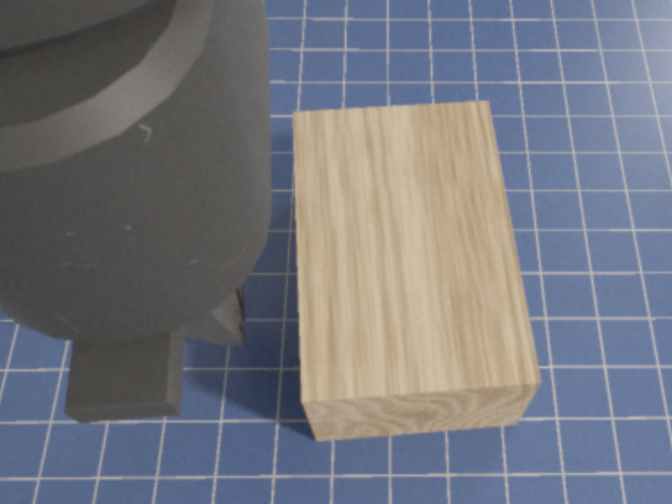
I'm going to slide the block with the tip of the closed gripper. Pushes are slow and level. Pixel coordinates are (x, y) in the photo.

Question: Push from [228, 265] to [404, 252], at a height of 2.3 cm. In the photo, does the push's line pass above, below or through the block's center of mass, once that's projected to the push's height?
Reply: Through it

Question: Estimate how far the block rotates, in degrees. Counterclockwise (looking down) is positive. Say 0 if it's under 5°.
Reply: 0
